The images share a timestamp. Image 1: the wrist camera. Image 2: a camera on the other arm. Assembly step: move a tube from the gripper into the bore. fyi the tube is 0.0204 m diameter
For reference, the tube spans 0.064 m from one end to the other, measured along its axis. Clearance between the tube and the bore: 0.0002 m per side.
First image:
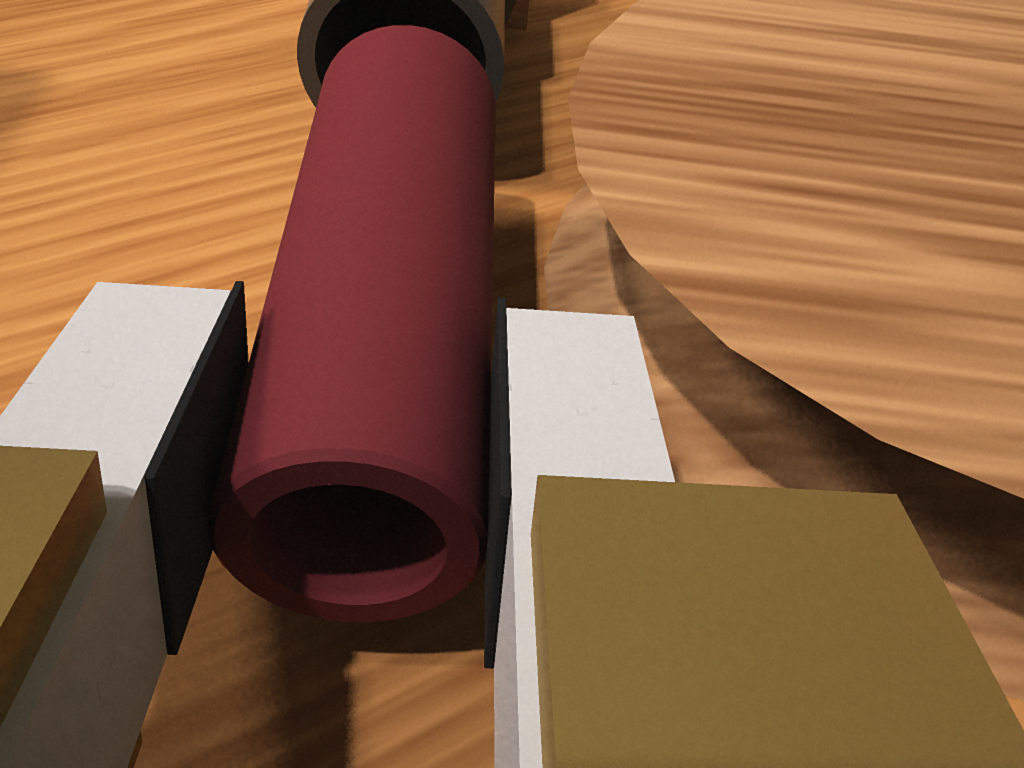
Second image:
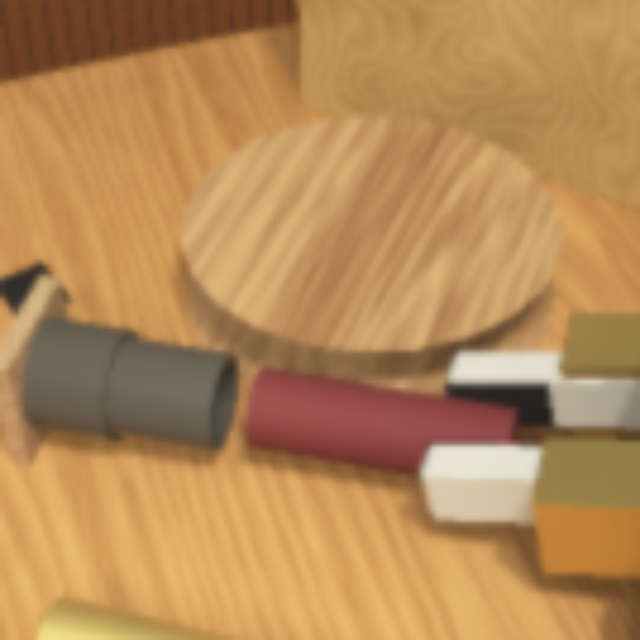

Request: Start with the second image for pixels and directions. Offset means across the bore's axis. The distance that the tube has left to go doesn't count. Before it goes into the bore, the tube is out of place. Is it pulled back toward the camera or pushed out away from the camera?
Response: Pushed out
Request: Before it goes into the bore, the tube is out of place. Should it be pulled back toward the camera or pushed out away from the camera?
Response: Pulled back
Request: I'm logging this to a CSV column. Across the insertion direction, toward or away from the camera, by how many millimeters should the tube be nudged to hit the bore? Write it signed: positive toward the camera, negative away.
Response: 2.0
